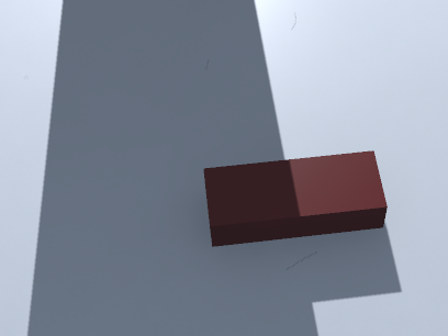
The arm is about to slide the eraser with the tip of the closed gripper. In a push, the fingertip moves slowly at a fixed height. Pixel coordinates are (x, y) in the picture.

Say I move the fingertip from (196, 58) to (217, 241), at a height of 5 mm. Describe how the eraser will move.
It slides, and turns counterclockwise by about 40° (seen from above).
